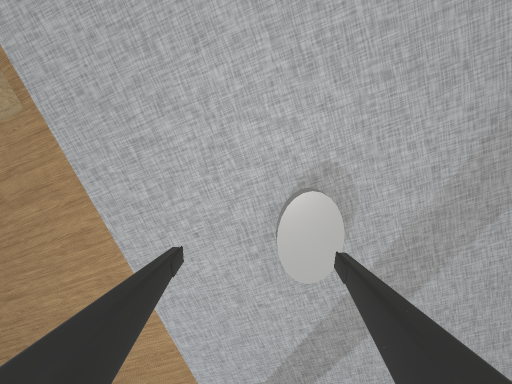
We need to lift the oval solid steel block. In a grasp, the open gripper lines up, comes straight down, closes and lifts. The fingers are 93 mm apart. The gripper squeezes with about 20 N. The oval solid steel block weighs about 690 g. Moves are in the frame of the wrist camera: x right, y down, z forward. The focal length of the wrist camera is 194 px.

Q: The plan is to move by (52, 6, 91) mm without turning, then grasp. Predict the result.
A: It's held firmly, and lifts cleanly.

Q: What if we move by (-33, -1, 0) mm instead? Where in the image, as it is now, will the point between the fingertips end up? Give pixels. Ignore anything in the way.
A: (205, 254)

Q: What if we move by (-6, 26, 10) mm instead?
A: (248, 290)
